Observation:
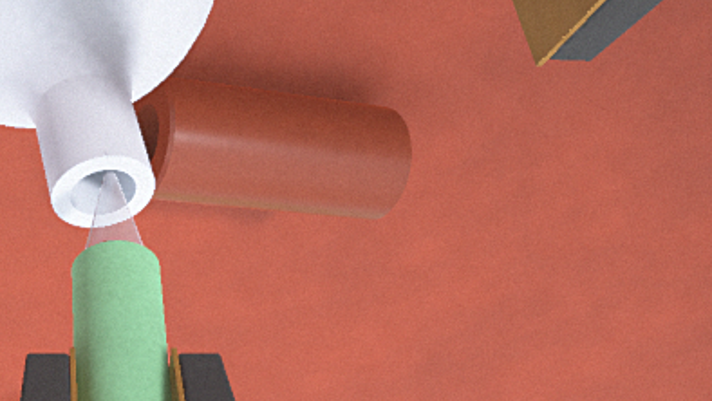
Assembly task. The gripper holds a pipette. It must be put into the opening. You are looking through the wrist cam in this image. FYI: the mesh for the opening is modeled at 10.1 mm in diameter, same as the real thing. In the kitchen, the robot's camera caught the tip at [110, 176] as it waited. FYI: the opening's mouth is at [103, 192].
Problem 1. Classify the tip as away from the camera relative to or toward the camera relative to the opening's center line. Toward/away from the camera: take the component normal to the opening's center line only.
Toward

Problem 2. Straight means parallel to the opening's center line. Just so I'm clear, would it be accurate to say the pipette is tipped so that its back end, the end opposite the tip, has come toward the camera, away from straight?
Yes

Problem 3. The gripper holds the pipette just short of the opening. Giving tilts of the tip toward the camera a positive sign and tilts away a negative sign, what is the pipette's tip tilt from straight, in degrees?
-4.1°

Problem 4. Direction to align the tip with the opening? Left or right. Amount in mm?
Left, 1.6 mm

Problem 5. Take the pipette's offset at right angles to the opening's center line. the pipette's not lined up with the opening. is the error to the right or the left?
to the right

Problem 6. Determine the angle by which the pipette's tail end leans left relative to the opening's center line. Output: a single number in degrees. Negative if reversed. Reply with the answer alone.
8.0

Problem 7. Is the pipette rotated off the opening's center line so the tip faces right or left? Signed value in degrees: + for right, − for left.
8.0

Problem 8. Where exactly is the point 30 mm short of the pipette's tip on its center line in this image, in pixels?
[119, 344]

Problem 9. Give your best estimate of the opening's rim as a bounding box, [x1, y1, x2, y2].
[70, 169, 136, 215]

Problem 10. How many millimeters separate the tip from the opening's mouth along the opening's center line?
2.0 mm

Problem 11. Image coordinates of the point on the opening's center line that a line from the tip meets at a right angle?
[105, 202]

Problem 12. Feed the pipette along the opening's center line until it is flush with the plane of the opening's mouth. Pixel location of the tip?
[107, 166]
